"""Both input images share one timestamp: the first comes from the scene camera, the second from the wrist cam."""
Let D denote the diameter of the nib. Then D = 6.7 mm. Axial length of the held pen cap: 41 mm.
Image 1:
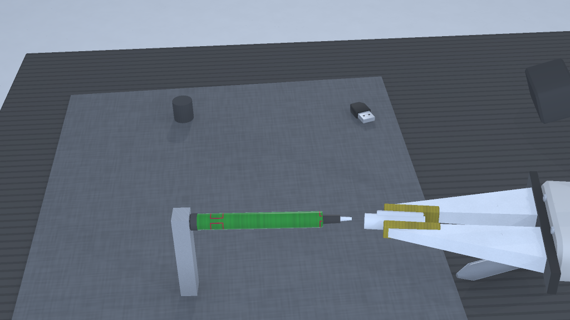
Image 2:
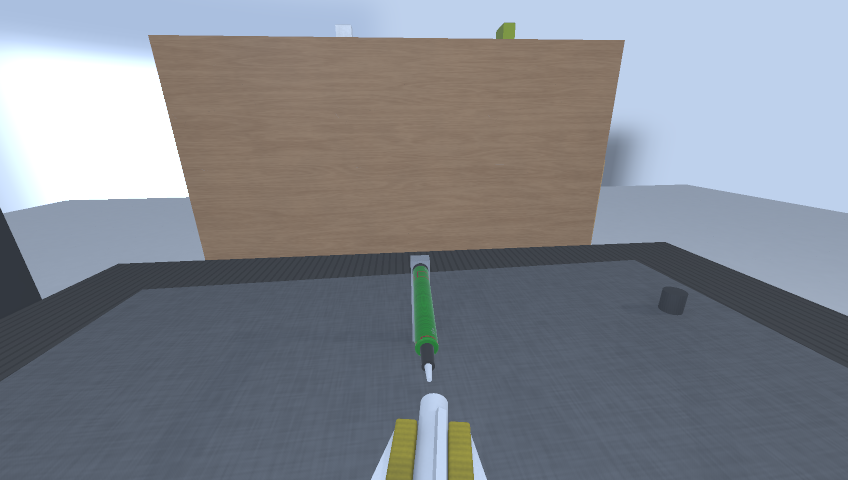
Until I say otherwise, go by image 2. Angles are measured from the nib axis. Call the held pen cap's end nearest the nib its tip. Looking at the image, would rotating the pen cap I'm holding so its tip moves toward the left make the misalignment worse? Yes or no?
No

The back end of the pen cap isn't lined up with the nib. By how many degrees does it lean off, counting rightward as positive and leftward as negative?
-6.7°

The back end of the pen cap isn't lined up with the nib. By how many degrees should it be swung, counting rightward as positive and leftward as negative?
+6.7°

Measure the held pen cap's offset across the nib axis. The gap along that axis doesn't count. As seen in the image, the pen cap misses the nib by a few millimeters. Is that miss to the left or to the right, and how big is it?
To the right, 1.1 mm

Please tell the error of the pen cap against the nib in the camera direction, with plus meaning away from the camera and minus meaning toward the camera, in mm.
+3.5 mm
